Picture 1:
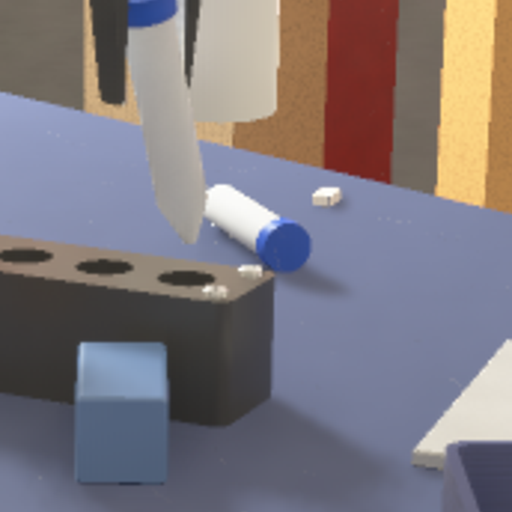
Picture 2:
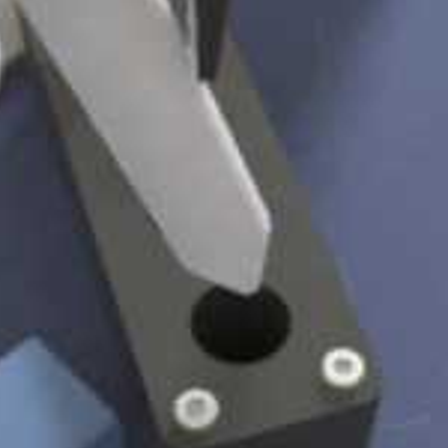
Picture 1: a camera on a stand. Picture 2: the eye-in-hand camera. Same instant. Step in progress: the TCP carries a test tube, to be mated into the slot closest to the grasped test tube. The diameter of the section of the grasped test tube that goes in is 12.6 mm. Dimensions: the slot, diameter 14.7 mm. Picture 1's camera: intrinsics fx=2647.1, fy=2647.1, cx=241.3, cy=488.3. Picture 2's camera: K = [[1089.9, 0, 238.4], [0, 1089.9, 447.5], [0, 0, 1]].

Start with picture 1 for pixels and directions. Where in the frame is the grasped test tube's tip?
(190, 241)
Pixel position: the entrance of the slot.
(186, 278)
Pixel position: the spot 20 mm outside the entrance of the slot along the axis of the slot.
(188, 198)
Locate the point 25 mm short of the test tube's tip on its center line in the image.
(172, 150)
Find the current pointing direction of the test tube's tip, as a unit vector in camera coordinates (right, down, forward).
[0.16, 0.81, 0.56]
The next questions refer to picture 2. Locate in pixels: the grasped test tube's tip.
(248, 284)
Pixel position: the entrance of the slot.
(240, 321)
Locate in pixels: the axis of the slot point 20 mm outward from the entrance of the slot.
(241, 233)
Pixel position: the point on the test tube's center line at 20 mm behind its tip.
(199, 193)
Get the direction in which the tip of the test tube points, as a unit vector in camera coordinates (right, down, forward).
[0.31, 0.42, 0.86]
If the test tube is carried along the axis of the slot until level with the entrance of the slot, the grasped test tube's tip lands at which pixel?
(248, 322)
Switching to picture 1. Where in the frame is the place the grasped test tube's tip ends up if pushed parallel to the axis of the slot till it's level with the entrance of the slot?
(189, 277)
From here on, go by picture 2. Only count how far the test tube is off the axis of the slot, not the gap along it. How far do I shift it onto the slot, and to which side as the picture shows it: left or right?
1 mm to the left
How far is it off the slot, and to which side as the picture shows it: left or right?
1 mm to the right
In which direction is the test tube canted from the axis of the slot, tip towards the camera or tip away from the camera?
away
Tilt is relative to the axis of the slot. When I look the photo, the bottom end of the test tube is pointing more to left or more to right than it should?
right
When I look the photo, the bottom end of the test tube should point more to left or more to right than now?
left
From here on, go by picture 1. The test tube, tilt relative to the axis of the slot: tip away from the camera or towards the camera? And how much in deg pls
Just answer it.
15 degrees away
